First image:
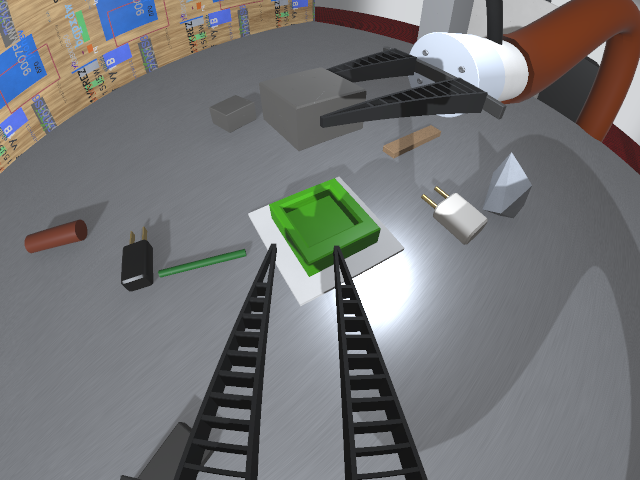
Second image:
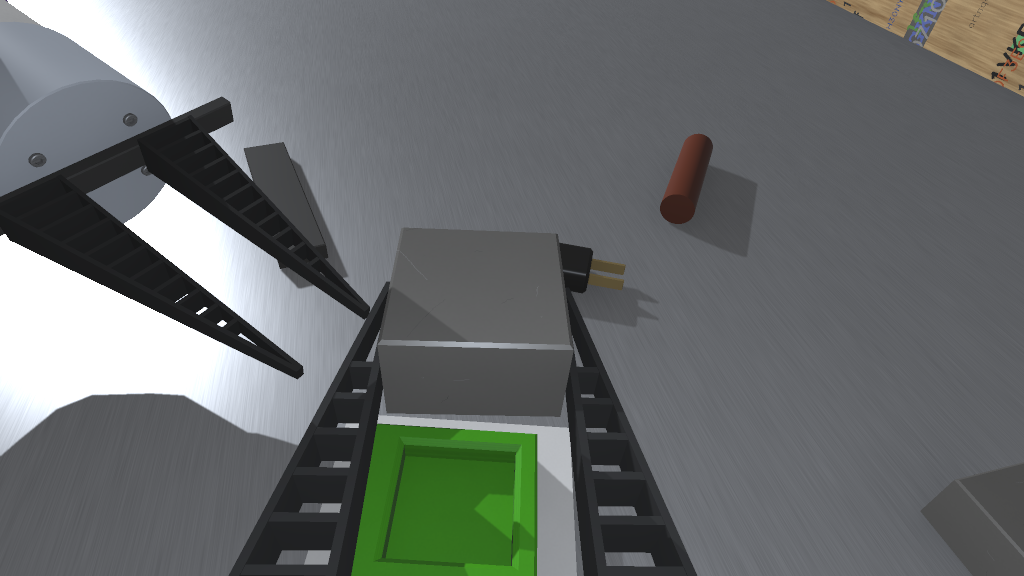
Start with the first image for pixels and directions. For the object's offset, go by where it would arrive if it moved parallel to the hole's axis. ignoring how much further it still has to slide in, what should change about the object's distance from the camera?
make it closer

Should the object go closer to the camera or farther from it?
Closer

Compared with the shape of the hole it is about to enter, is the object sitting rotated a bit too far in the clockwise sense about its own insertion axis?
No

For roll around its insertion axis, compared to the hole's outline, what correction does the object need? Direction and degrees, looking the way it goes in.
Clockwise 3°

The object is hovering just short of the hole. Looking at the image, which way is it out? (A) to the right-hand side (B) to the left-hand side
B
